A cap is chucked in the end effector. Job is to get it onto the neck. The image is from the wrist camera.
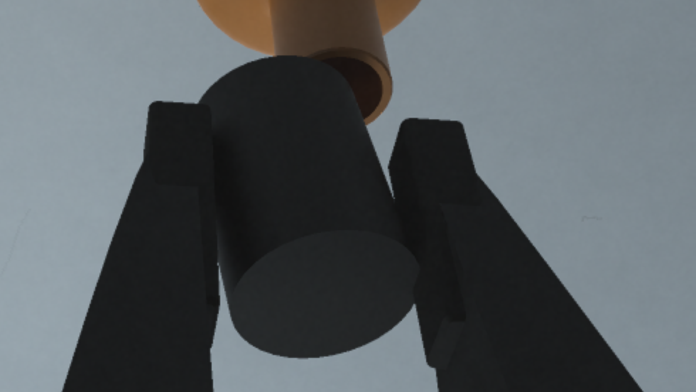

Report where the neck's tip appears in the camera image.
(336, 93)
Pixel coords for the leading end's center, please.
(272, 120)
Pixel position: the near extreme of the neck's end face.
(331, 49)
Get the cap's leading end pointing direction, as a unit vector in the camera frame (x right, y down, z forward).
[-0.08, -0.70, 0.71]
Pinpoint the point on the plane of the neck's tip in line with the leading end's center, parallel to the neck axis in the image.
(269, 98)
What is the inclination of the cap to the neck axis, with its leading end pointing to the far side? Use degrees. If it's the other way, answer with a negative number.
-2
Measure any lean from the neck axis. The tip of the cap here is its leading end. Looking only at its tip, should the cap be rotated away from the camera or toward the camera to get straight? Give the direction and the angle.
Away from the camera, 2°
